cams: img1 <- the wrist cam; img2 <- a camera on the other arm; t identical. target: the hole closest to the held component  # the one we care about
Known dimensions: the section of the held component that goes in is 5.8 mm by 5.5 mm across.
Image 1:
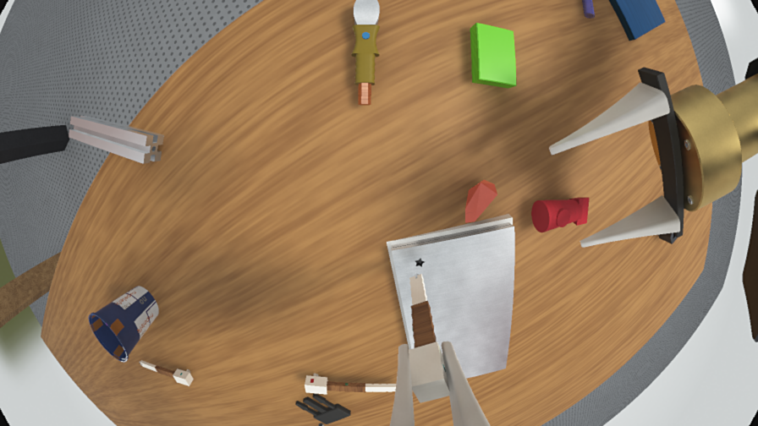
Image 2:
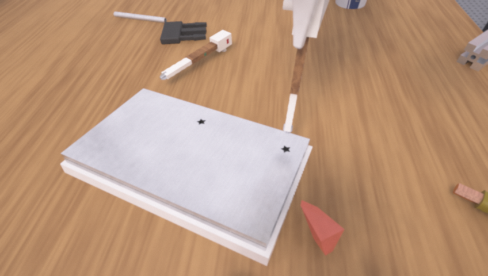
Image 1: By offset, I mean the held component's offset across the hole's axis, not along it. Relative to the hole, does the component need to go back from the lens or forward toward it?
Forward toward the lens, 1.7 mm.
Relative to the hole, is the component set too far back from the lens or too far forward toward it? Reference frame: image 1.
Too far back from the lens, 1.7 mm.
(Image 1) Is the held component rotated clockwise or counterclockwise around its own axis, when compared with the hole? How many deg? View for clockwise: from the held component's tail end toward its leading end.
Hard to tell from this view: probably between 14 degrees clockwise and 14 degrees counterclockwise. A closer look or another angle would help.
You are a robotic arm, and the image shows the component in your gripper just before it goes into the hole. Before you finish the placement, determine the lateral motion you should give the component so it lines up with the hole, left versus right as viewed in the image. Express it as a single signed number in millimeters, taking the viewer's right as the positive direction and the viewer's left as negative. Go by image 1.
+3.8 mm
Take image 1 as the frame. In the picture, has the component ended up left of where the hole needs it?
Yes
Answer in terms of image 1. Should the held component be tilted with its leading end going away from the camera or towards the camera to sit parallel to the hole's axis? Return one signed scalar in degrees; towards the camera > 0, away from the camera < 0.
1
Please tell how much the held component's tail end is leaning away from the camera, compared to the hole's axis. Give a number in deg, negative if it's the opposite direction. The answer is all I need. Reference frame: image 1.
-1
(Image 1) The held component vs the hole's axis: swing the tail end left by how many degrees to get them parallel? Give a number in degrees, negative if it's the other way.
0
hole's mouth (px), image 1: (419, 262)
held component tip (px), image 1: (415, 274)
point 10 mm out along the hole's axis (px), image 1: (421, 270)
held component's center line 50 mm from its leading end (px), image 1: (423, 326)
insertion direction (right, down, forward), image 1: [0.04, -0.28, 0.96]
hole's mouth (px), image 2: (285, 149)
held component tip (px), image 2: (287, 132)
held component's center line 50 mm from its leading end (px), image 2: (299, 65)
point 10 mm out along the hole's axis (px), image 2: (287, 138)
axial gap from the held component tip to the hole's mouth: 11.5 mm
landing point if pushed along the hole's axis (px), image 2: (285, 144)
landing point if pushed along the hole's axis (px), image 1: (414, 266)
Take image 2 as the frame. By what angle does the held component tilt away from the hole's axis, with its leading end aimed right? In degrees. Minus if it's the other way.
-1
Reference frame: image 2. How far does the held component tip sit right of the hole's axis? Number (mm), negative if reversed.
-0.9
